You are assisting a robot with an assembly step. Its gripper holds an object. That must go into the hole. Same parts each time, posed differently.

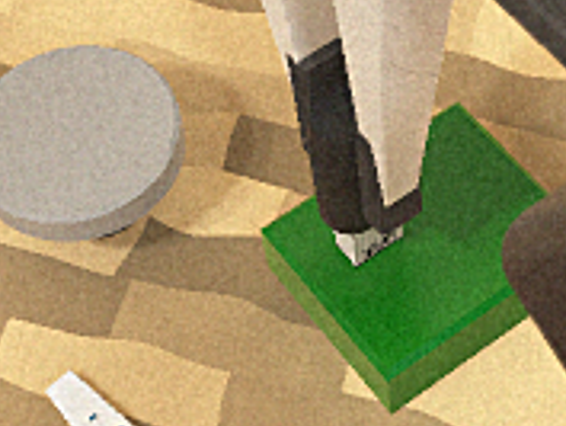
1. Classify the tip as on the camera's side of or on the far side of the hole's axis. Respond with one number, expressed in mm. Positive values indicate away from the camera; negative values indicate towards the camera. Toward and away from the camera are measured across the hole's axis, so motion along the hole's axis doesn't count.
0
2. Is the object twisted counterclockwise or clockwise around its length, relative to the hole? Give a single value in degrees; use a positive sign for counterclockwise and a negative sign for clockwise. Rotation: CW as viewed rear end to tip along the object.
0.0
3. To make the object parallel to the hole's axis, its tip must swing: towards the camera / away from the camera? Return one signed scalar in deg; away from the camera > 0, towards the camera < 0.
0.3

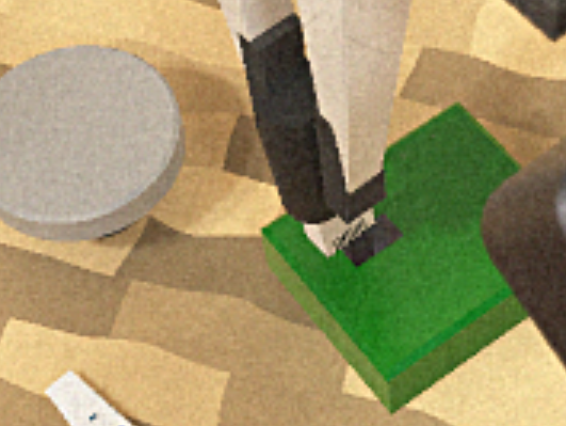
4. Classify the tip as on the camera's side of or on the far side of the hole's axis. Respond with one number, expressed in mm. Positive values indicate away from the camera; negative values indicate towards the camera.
-3
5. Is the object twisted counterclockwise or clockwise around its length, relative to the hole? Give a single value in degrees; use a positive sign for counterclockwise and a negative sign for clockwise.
2.5
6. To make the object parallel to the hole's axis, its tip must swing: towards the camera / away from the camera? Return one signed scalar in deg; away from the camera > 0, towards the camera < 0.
1.6

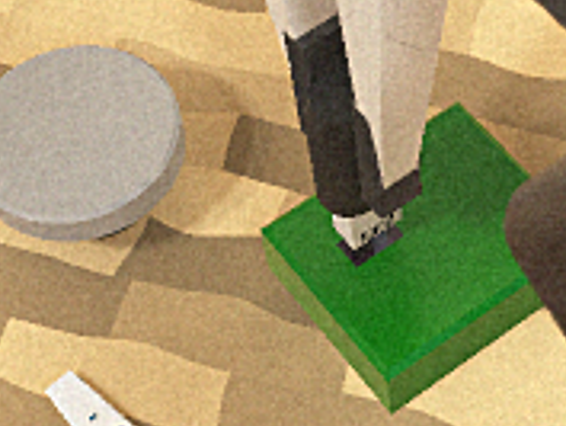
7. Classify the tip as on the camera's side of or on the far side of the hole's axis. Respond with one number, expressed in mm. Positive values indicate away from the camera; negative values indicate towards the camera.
0
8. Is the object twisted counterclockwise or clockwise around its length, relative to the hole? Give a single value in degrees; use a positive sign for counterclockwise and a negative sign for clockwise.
0.0
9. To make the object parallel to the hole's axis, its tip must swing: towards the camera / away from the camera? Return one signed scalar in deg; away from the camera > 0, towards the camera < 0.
0.0

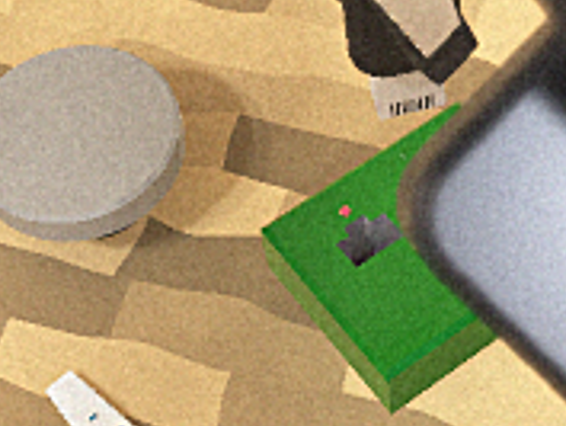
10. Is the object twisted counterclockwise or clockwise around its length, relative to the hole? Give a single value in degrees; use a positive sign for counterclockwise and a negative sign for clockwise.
-22.5
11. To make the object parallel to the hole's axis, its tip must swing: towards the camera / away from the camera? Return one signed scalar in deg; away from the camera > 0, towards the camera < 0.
-0.4

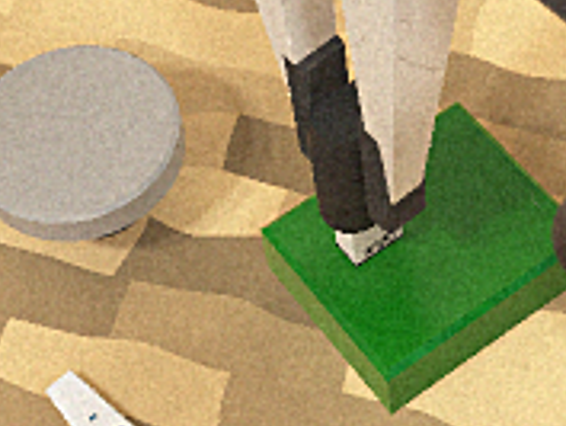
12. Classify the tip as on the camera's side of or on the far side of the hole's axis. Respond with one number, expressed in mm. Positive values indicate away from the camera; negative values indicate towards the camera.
0
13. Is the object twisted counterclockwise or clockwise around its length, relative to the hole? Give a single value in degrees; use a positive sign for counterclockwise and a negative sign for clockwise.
0.0
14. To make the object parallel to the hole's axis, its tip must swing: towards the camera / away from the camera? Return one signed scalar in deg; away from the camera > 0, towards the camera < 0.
0.0

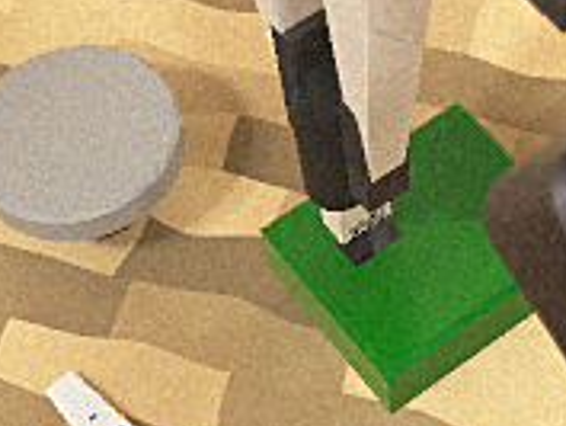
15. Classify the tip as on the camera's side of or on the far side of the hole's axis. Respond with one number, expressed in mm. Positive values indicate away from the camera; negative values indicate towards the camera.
1
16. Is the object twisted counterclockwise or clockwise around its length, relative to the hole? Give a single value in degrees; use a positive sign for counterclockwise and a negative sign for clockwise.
0.0
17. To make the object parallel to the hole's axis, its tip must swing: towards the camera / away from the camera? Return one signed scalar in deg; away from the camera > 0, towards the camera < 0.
0.0

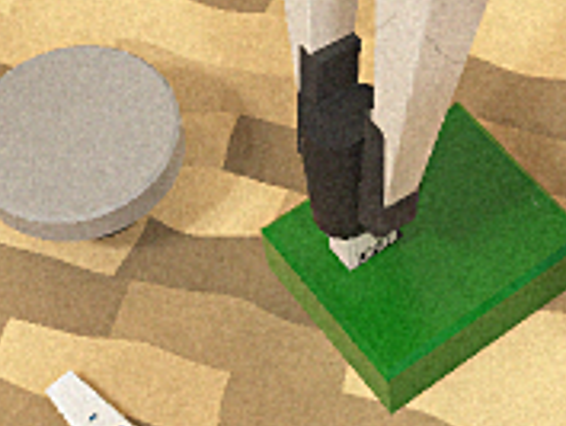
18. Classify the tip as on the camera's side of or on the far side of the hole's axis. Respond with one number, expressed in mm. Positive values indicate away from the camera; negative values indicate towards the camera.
-1
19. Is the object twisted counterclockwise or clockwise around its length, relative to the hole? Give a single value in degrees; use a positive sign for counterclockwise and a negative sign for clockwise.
0.0
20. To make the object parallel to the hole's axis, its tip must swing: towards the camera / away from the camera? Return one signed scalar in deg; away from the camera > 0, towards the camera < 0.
0.0
